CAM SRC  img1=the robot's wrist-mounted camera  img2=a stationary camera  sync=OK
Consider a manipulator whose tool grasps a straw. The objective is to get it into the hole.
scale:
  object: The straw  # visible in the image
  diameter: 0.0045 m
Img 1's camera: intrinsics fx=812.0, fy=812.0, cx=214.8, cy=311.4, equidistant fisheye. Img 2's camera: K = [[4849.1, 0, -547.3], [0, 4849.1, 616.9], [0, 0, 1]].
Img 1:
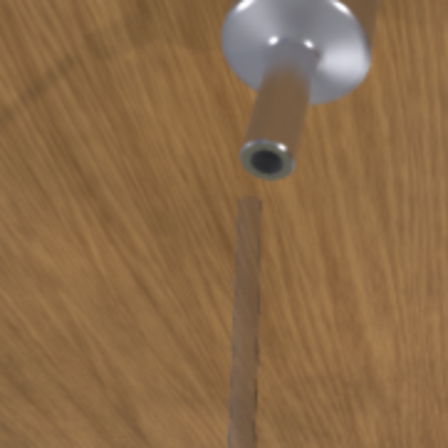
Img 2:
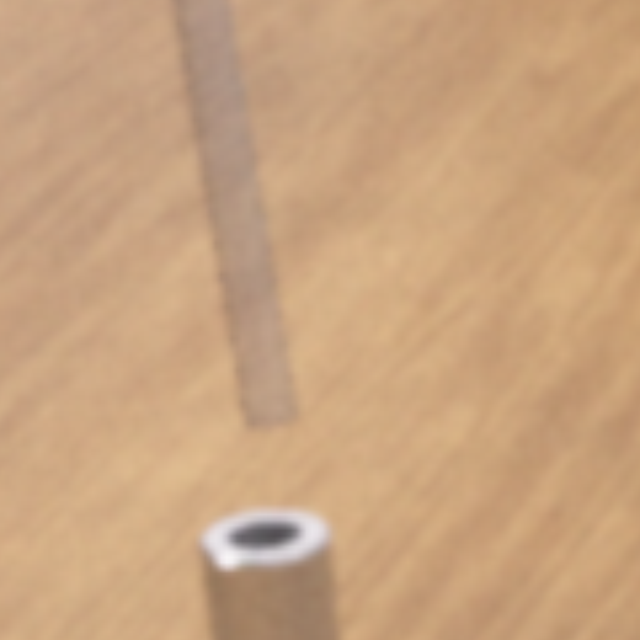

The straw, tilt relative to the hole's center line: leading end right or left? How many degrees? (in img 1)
10.7 degrees left

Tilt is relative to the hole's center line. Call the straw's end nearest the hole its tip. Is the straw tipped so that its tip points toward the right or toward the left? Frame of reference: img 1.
Its tip points toward the left.

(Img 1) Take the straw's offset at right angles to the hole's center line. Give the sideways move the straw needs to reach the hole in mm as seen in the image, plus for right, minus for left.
+1.2 mm

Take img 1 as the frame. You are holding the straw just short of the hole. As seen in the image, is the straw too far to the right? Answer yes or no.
No

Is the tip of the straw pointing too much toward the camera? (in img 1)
Yes

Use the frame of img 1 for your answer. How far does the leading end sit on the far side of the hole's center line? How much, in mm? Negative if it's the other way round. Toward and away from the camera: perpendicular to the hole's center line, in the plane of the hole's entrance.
1.0
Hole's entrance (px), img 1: (266, 162)
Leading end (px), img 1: (249, 202)
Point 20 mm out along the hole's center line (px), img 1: (245, 244)
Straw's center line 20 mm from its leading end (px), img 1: (246, 300)
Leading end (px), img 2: (271, 422)
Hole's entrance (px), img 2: (264, 535)
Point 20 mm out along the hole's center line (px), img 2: (240, 307)
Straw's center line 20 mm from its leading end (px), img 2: (231, 181)
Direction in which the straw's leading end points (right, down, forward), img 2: [0.19, 0.96, 0.18]
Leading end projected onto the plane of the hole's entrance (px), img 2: (283, 533)
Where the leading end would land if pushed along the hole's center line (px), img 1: (259, 164)

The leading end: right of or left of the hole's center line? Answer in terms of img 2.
Right

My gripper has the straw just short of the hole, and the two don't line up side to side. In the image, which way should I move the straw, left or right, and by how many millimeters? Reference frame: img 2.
Left, 1.5 mm
